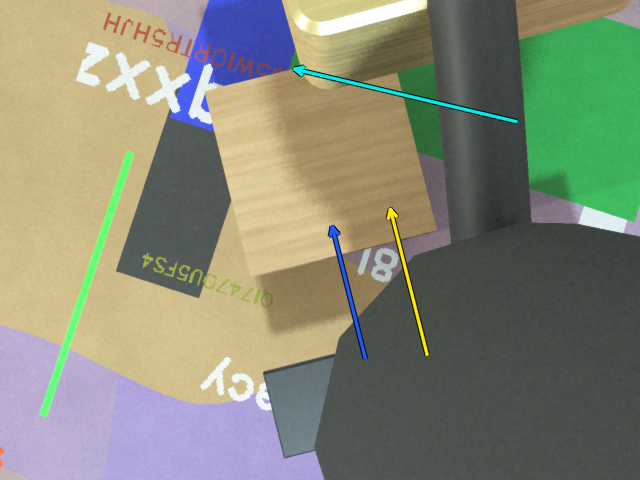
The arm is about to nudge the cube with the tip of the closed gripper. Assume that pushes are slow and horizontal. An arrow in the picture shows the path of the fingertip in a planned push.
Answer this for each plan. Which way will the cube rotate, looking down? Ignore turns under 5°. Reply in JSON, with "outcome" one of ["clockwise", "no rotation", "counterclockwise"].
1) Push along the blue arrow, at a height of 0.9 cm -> {"outcome": "no rotation"}
